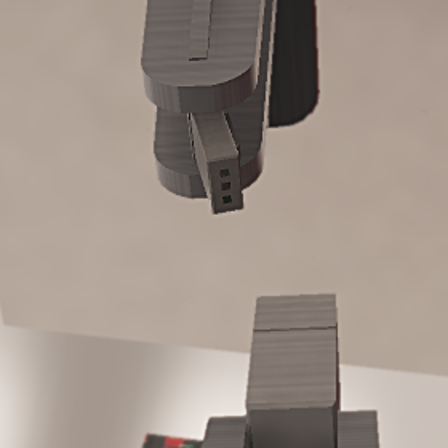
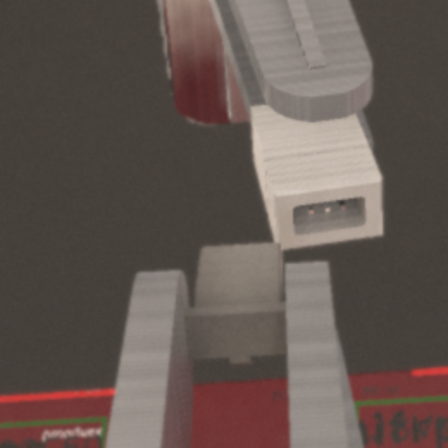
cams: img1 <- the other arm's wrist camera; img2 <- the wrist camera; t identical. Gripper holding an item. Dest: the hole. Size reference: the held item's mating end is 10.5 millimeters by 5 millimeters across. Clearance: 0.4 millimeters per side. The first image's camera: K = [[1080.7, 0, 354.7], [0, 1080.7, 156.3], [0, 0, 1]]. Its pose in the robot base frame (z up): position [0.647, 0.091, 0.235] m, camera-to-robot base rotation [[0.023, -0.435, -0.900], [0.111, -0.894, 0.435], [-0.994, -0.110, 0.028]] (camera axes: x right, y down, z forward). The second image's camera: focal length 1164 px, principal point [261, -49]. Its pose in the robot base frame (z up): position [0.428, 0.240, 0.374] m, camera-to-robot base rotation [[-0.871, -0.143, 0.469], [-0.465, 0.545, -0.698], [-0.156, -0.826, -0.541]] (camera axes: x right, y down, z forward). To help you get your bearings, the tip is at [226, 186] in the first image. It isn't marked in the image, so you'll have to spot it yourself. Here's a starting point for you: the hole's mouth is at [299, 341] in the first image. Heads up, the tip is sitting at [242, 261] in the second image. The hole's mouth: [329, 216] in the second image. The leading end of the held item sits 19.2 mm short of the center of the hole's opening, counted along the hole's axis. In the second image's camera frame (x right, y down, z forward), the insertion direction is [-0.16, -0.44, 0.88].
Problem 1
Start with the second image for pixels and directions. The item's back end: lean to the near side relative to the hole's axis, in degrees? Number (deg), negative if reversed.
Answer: 16
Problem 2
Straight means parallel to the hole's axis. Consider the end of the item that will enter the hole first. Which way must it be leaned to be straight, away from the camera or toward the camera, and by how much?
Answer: Toward the camera, 16°
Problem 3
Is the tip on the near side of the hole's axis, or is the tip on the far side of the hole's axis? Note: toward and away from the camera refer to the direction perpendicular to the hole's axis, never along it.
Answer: near side
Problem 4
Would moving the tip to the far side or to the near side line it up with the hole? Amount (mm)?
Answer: far side, 13 mm
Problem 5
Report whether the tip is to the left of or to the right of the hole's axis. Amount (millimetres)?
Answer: left, 14 mm
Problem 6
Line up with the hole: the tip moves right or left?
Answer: right
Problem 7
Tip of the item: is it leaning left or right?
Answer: Right.
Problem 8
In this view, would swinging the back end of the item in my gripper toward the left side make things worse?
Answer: Yes
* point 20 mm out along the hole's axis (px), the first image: [303, 267]
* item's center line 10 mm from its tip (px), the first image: [214, 150]
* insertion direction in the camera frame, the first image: [0.02, 0.44, -0.90]
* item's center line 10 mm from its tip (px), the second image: [239, 299]
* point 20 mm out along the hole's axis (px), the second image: [360, 310]
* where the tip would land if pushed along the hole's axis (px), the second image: [223, 172]
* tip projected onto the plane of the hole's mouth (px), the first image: [213, 251]
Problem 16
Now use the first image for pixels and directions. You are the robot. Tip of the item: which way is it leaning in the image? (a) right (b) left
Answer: a
